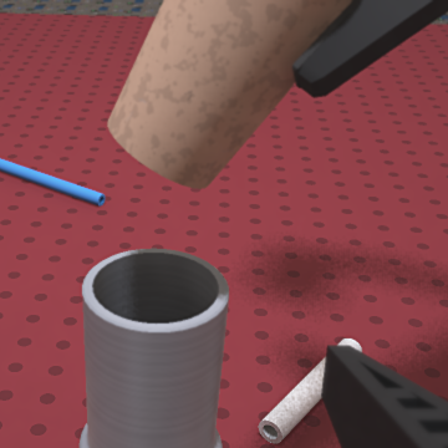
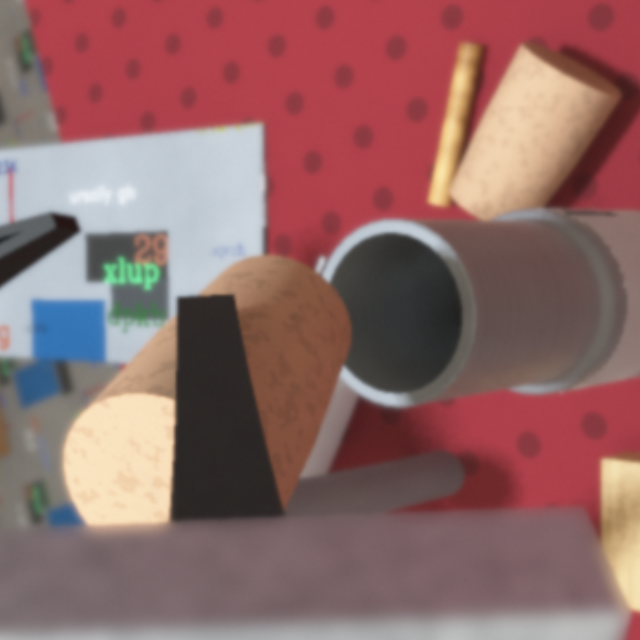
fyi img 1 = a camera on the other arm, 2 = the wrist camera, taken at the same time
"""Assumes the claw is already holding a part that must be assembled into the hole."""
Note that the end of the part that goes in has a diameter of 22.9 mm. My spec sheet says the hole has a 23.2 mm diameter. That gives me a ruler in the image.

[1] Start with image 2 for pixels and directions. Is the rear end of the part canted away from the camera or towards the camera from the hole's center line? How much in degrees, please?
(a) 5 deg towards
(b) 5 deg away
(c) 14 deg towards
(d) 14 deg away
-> c
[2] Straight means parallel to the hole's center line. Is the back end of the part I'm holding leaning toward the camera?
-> Yes.
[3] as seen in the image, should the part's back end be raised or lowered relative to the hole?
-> it should be raised.
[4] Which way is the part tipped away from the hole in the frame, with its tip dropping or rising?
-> rising
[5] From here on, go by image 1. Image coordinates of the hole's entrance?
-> [155, 285]
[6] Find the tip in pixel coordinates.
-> [159, 151]
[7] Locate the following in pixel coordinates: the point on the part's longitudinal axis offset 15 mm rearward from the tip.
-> [210, 71]
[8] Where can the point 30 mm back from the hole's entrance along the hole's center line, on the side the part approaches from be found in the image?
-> [160, 130]
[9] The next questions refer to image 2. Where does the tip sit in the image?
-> [278, 322]
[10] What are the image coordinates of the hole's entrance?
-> [391, 312]
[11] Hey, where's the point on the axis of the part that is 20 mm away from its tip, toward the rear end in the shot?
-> [223, 405]
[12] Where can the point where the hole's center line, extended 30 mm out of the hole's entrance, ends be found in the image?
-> [261, 323]
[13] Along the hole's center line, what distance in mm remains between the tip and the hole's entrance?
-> 26.3 mm
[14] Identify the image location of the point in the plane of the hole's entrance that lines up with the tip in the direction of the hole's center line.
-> [391, 312]
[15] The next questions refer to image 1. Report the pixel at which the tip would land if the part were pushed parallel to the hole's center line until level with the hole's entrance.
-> [155, 285]
